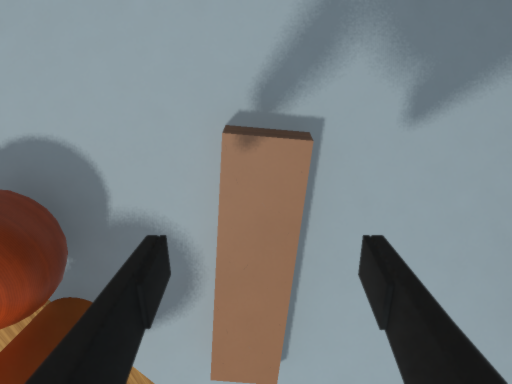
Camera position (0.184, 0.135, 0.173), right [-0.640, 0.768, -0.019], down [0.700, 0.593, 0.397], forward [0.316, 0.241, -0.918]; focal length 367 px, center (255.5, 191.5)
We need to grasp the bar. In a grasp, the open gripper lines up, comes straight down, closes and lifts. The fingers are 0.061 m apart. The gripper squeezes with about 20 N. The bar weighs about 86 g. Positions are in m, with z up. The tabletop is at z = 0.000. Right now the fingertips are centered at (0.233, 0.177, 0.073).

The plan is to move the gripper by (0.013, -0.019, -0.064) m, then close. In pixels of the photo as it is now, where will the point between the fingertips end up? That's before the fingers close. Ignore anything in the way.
(216, 177)

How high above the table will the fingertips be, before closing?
0.010 m

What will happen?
A finger hits the bar on the way in.

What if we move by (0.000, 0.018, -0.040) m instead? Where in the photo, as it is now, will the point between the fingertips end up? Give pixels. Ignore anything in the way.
(296, 226)

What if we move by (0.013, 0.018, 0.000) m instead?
(279, 306)
